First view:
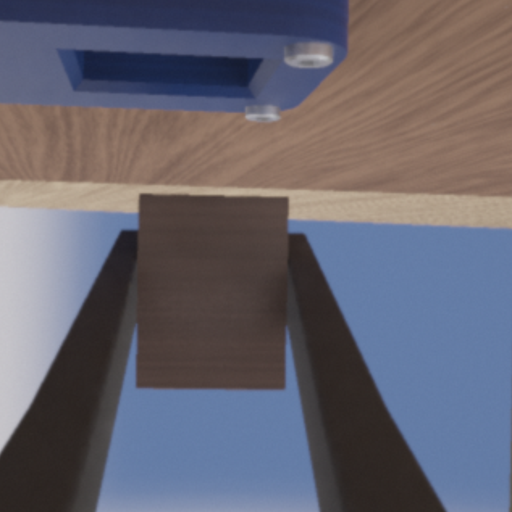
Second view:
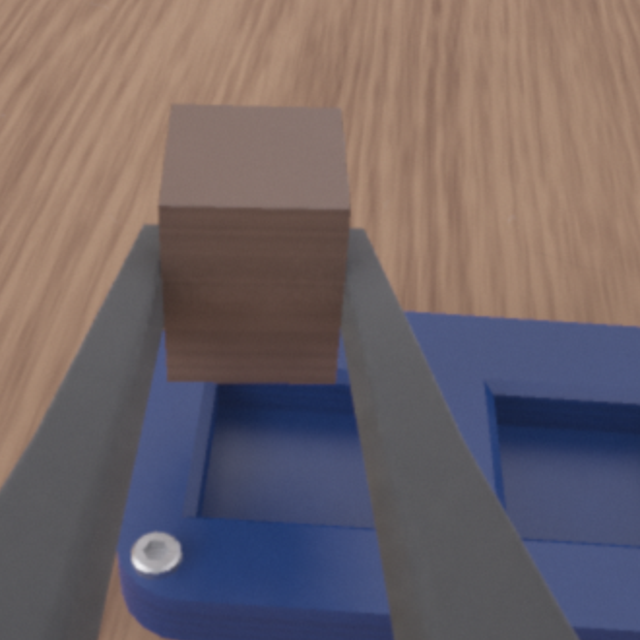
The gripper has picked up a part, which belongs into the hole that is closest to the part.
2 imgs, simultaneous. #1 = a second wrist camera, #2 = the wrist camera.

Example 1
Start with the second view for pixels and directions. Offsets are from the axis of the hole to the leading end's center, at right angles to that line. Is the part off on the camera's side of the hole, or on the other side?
the other side
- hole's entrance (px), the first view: (168, 76)
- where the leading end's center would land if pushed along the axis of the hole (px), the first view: (216, 83)
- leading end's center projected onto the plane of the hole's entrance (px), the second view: (251, 417)
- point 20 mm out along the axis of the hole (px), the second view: (307, 332)
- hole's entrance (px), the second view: (300, 440)

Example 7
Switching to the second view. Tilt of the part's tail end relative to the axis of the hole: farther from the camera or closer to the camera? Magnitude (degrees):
0°

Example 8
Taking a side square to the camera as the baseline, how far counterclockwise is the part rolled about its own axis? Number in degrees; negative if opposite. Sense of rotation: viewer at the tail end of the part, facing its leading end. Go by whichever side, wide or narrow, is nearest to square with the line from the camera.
0
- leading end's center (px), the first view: (214, 200)
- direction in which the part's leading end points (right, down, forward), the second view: [-0.05, 0.76, 0.65]

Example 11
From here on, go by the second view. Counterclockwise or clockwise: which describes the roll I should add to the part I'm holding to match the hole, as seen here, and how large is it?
Clockwise, 4°.

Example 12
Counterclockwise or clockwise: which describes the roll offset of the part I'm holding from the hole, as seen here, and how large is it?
Counterclockwise, 4°.
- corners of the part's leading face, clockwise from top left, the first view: (138, 193), (289, 196), (278, 206), (149, 203)
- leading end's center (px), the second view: (252, 326)
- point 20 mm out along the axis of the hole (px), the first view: (166, 217)
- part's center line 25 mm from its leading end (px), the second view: (255, 165)
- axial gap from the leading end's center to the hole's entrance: 17.1 mm

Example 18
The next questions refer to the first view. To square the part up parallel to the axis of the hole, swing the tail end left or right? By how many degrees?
0°

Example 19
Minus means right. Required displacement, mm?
6.9 mm

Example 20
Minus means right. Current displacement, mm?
-6.9 mm
